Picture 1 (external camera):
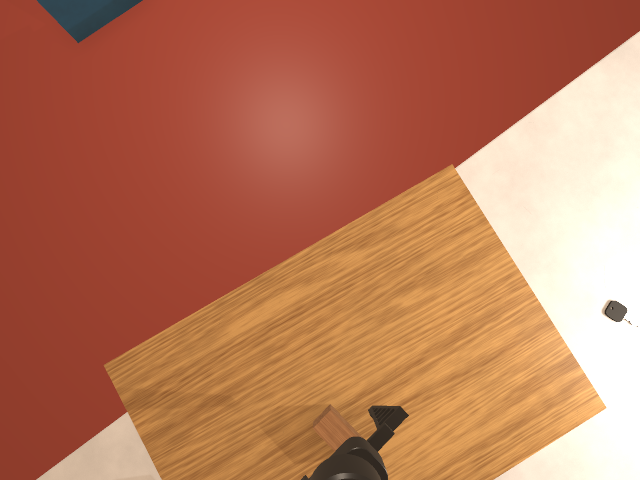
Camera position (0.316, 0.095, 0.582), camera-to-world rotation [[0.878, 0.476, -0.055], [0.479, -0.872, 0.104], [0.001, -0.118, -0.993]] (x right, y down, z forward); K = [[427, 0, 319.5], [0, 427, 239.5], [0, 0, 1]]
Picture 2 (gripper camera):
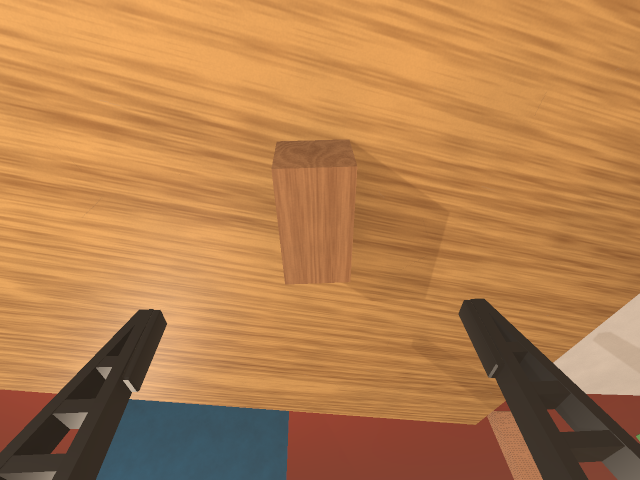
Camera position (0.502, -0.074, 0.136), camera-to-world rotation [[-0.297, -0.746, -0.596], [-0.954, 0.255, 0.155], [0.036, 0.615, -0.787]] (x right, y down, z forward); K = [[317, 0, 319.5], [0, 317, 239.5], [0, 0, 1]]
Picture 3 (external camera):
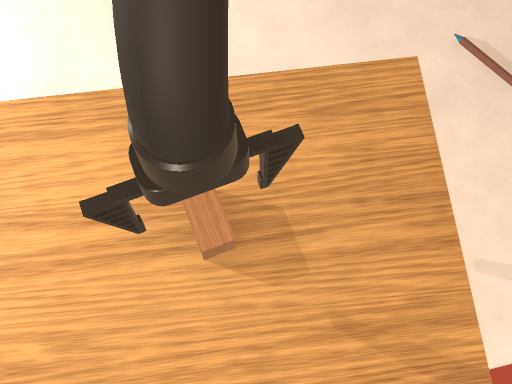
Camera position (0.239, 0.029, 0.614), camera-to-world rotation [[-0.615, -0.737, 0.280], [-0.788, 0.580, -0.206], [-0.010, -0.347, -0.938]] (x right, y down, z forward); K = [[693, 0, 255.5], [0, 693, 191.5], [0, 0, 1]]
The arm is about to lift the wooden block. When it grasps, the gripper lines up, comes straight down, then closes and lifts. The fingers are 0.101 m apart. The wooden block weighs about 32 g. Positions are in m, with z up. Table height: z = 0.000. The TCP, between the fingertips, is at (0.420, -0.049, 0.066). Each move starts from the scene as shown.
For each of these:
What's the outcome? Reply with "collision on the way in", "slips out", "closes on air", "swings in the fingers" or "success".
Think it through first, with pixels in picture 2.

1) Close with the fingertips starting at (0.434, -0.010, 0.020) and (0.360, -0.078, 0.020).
Open fingertips: (220, 230) and (396, 299)
Their height above the table: 0.020 m
Way in: clear.
The fingers overlap it by 0.008 m from their tips.
They meet a corner or a slope.
That's too steep for friction to hold.
Answer: slips out

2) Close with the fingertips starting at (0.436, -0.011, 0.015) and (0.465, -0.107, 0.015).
Open fingertips: (222, 220) and (429, 82)
Their height above the table: 0.015 m
Way in: clear.
The fingers overlap it by 0.012 m from their tips.
They meet a corner or a slope.
That's too steep for friction to hold.
Answer: slips out

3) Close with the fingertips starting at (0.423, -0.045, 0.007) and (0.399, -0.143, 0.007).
Open fingertips: (302, 211) and (511, 198)
Their height above the table: 0.007 m
Way in: a finger hits the wooden block at (298, 243).
Answer: collision on the way in

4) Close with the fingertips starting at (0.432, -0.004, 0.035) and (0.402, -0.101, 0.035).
Open fingertips: (202, 258) and (441, 252)
Their height above the table: 0.035 m
Way in: clear.
Between the pads: nothing. They close 0.008 m short of it.
Answer: closes on air

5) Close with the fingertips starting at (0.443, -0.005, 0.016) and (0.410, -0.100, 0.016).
Open fingertips: (201, 212) and (426, 213)
Their height above the table: 0.016 m
Way in: clear.
The fingers overlap it by 0.011 m from their tips.
Width at the pads: 0.031 m
Once gripped, the pads press on it head-on.
Weight: about 32 g
Center of mass: (315, 215), 0.003 m horizontally from the middle of where it's gripped
The pads can hold that.
Answer: success

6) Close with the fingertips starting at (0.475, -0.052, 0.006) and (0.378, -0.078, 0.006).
Open fingertips: (273, 98) and (384, 261)
Their height above the table: 0.006 m
Way in: clear.
The fingers overlap it by 0.021 m from their tips.
They meet a corner or a slope.
That's too steep for friction to hold.
Answer: slips out

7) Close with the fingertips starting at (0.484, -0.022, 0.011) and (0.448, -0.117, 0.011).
Open fingertips: (190, 103) and (453, 118)
Their height above the table: 0.011 m
Way in: clear.
Between the pads: nothing. They close 0.010 m to the side of it.
Answer: closes on air

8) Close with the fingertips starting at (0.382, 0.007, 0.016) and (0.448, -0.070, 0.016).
Open fingertips: (240, 304) and (339, 159)
Their height above the table: 0.016 m
Way in: a finger hits the wooden block at (335, 166).
Answer: collision on the way in
